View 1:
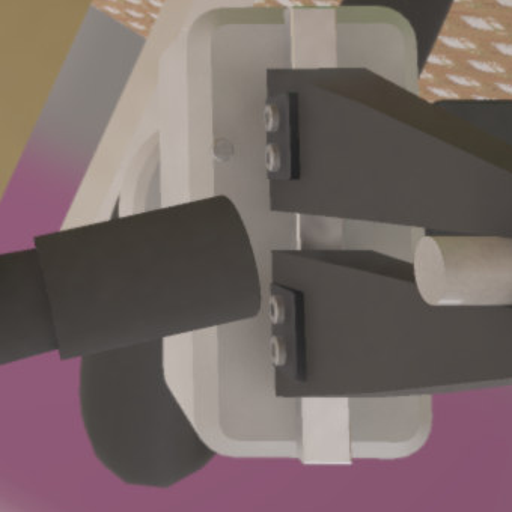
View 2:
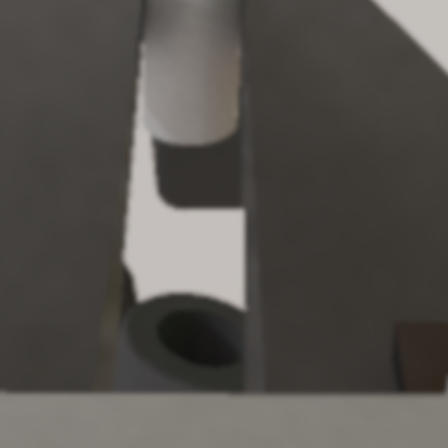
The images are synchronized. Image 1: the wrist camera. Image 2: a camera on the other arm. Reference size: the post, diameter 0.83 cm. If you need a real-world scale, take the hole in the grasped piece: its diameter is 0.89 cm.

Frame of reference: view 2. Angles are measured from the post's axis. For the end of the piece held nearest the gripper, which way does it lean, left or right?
left

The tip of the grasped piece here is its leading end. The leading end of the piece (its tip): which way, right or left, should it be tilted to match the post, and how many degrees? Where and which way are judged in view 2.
Left, 12°

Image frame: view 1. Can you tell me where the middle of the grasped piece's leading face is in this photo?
(239, 254)

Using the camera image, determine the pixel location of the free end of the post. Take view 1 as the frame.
(429, 270)

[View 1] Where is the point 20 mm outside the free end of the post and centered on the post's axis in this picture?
(267, 270)

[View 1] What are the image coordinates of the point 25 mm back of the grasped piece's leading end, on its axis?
(41, 299)

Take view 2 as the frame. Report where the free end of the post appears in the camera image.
(189, 121)

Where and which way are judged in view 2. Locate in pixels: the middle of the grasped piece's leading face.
(202, 337)

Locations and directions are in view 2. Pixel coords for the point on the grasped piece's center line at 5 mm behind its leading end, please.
(189, 379)

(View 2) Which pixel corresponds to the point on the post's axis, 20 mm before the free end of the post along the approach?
(182, 307)

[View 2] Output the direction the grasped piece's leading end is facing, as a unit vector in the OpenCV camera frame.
[0.30, -0.87, -0.39]

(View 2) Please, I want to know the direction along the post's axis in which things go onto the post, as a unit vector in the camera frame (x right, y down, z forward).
[0.10, -0.89, -0.44]

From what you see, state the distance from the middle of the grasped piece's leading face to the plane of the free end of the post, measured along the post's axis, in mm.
23.3 mm

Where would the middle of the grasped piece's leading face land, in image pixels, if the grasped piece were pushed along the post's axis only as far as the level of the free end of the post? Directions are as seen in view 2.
(211, 122)

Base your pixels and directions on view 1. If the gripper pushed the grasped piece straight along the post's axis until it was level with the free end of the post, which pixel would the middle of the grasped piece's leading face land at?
(428, 254)

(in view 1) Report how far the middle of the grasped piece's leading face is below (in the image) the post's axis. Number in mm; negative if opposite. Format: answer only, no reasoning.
-2.0
